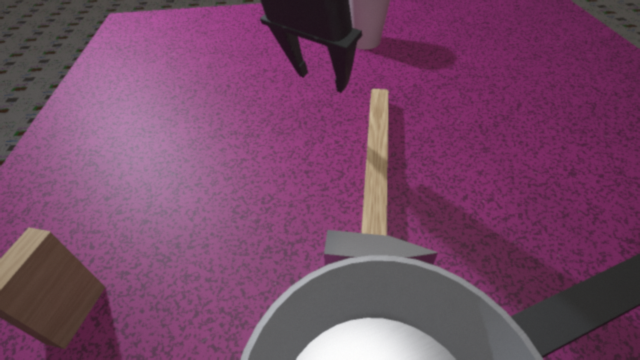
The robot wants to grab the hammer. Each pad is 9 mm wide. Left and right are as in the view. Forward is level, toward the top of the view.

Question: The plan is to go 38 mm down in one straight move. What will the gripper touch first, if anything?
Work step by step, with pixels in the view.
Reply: Path of the gripper's tip: [322, 82] to [323, 113]
Height above the table: 65 mm to 27 mm
Nothing is in the way.
Answer: Nothing
